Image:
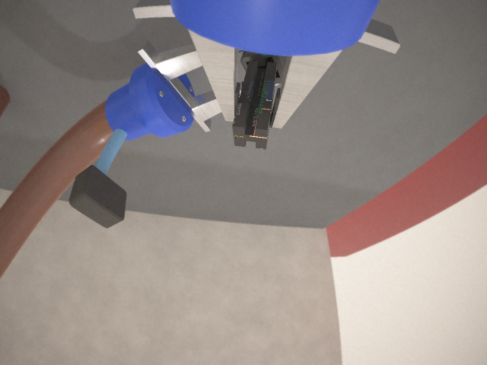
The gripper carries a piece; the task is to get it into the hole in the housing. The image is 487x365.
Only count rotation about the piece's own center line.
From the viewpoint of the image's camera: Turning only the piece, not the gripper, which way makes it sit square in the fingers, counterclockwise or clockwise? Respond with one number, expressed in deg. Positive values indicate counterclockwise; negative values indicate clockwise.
-5
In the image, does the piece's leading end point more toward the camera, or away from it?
away
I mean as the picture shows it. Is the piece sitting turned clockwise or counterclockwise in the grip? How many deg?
counterclockwise, 5°
